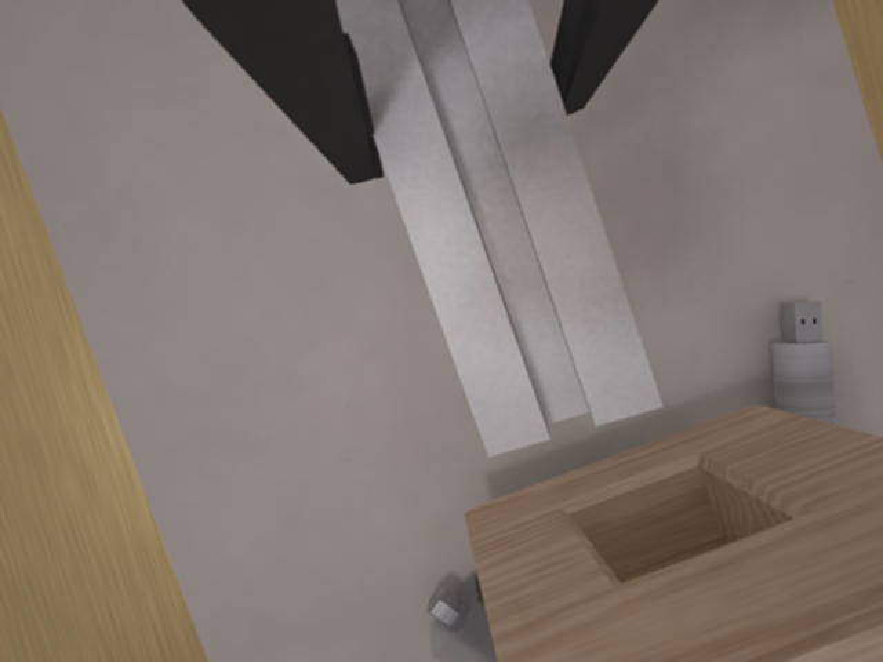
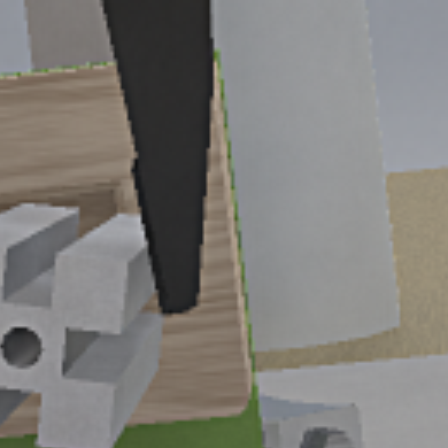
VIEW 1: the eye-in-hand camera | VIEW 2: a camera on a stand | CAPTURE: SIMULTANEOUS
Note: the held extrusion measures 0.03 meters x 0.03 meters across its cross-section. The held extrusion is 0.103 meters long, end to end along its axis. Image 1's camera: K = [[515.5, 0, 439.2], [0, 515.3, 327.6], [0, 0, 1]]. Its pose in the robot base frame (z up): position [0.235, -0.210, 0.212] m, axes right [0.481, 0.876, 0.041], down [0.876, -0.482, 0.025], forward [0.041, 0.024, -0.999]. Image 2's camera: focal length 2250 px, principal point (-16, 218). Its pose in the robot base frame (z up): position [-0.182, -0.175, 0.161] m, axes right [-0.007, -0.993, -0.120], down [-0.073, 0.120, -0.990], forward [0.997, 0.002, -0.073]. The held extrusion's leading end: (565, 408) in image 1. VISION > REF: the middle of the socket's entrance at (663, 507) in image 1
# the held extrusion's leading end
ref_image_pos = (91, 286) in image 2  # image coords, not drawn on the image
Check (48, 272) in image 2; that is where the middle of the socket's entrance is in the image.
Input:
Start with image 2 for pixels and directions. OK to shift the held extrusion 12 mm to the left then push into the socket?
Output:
No. Roll the held extrusion 13° anticlockwise, as seen from its tail end. Then make that move, and slide it straight in.
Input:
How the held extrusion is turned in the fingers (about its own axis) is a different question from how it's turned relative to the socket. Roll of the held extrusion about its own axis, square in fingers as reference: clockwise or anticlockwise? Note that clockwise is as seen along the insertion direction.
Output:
clockwise
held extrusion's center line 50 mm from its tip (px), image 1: (481, 163)
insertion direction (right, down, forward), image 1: [0.33, 0.94, 0.04]
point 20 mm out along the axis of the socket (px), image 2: (36, 284)
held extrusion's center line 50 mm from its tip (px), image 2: (61, 312)
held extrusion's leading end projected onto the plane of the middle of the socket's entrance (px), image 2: (104, 271)
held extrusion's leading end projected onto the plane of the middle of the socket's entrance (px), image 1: (606, 526)
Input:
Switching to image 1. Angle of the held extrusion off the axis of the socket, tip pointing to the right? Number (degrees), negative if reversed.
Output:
0
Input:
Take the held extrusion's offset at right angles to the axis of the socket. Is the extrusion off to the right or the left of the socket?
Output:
It's off to the left.
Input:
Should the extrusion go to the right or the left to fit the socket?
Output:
It should go to the right.
